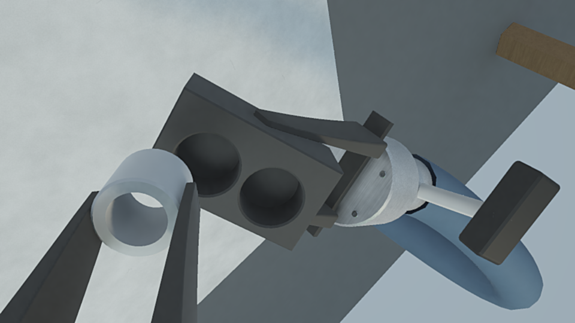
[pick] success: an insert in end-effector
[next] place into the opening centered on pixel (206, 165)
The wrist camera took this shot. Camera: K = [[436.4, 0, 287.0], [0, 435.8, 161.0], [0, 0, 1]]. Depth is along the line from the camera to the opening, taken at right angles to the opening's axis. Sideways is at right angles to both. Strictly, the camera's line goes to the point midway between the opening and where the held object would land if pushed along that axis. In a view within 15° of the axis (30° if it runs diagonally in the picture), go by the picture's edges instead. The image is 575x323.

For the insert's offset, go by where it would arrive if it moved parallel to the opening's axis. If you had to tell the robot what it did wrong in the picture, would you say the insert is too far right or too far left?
I'd say it's too far left.
